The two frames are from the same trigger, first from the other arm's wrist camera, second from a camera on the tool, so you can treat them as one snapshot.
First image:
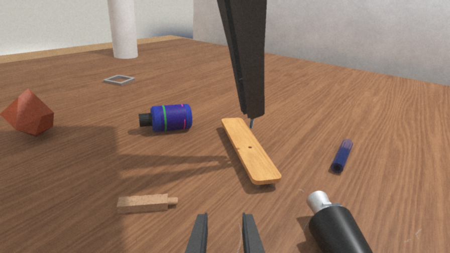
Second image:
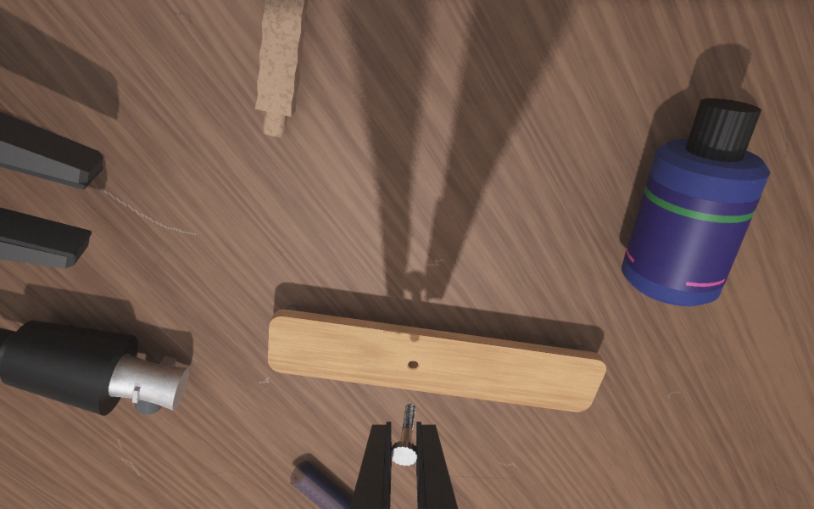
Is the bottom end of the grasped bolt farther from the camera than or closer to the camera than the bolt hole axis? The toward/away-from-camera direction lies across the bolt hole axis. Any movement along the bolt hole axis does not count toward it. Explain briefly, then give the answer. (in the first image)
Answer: The first image: tip at [250, 127], bolt hole at [250, 147]
The second image: tip at [410, 406], bolt hole at [413, 365]
Let g be the gap along the axis, d the offset away from the first image's camera, and s the offset to the right in the first image
s ≈ -1.2 mm
In the first image it looks 16.3 mm out along the axis: 0.86 g + 0.5 d = 16.3
In the second image it looks -0.6 mm across the axis (right is positive): 0.87 d - 0.5 s = -0.6
Solving: g = 19.8 mm, d = -1.4 mm
Answer: closer
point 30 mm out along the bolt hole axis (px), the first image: [253, 116]
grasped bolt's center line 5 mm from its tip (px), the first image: [251, 122]
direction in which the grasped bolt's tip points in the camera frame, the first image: [-0.09, 0.85, 0.51]
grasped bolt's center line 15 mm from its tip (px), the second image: [404, 448]
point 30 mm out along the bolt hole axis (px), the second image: [411, 439]
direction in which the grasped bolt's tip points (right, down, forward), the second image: [0.11, -0.49, 0.87]
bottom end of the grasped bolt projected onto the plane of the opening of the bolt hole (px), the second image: [411, 361]
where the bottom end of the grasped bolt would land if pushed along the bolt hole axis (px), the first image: [248, 147]
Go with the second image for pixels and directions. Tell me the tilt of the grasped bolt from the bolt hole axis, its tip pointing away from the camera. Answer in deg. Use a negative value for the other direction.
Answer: 0
